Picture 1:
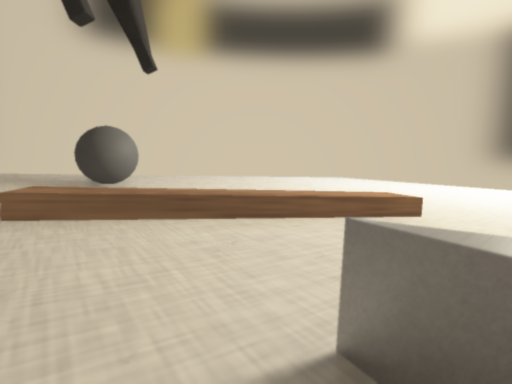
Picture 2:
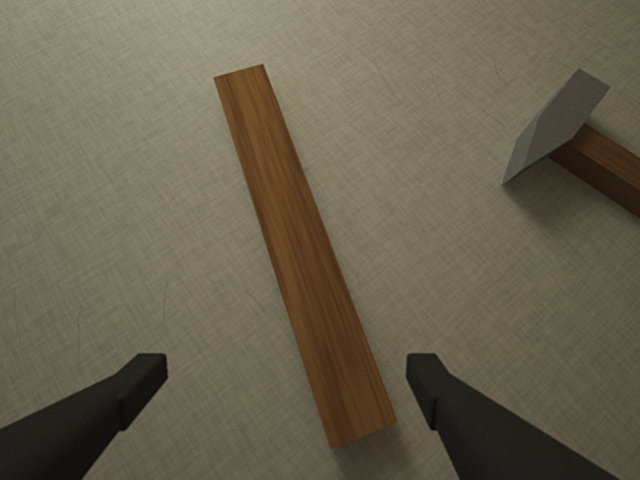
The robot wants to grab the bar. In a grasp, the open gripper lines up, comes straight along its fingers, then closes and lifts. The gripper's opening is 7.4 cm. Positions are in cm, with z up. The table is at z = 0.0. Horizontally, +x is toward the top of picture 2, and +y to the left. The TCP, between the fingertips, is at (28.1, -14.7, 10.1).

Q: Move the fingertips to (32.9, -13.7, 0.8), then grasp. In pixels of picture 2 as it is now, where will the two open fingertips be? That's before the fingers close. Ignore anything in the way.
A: (230, 272) and (346, 272)

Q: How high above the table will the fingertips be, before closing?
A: 0.8 cm

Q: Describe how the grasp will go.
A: It's held firmly, and lifts cleanly.

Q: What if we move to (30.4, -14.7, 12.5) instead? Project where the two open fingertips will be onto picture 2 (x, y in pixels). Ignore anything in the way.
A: (138, 280) and (422, 280)

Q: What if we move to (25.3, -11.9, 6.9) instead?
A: (122, 436) and (315, 436)

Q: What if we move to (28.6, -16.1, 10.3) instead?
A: (213, 349) and (452, 349)

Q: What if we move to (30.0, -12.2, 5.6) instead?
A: (164, 312) and (323, 312)

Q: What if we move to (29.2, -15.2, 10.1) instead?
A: (188, 328) and (418, 328)

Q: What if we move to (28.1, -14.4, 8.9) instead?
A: (175, 362) and (389, 362)
